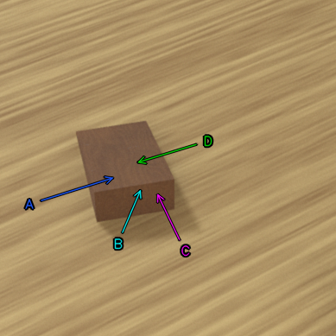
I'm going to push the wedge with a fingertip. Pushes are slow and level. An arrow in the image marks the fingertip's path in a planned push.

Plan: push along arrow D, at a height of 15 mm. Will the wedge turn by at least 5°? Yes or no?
No
